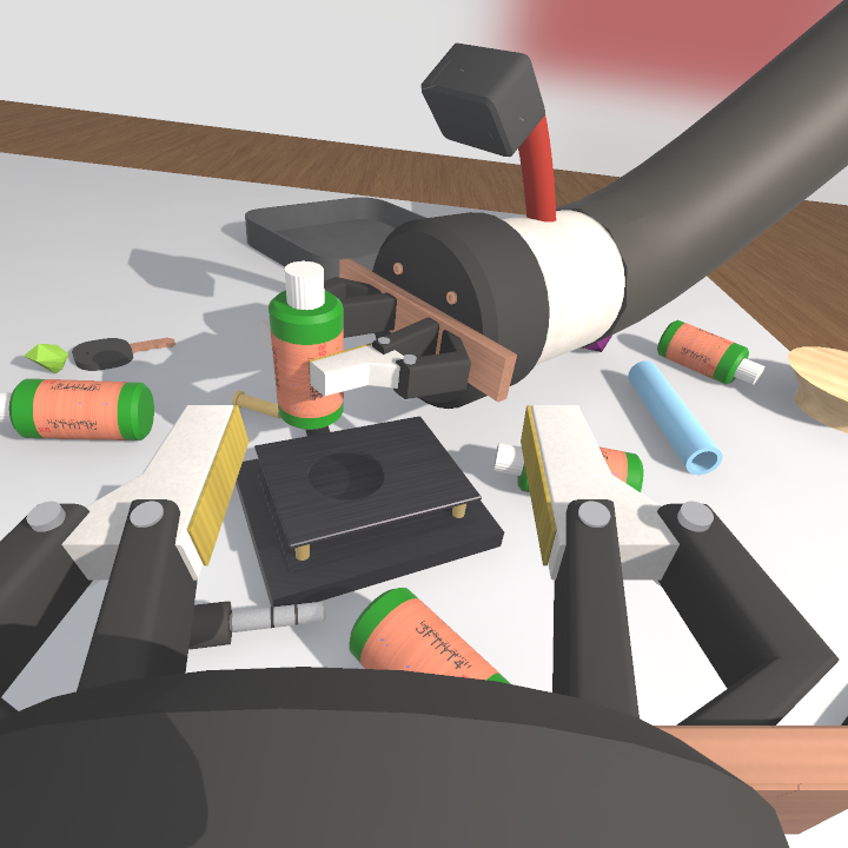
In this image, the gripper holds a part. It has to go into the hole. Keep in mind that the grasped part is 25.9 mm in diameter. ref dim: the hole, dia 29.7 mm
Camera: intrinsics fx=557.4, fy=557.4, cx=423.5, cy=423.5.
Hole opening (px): (346, 473)
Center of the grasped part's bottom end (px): (311, 412)
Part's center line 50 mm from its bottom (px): (305, 300)
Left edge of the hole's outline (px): (307, 473)
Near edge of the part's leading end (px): (310, 429)
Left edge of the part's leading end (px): (284, 412)
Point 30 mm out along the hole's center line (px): (349, 410)
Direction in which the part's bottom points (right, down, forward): [-0.09, 0.77, 0.63]
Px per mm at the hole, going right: 2.6
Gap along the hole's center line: 11.2 mm
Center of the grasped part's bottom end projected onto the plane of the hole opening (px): (311, 434)
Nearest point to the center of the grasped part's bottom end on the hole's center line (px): (347, 450)

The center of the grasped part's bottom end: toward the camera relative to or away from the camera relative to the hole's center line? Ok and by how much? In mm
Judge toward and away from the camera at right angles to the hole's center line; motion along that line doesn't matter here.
Away, 24.8 mm

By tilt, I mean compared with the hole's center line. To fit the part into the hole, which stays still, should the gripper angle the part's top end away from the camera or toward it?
Angle the top end 3 degrees away from the camera.

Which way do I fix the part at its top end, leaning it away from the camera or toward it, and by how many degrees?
Away from the camera, 3°

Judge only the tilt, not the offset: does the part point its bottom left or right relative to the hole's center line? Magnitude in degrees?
Right, 2°

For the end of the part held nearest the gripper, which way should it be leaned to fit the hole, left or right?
right
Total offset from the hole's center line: 28.6 mm
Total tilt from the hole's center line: 4°
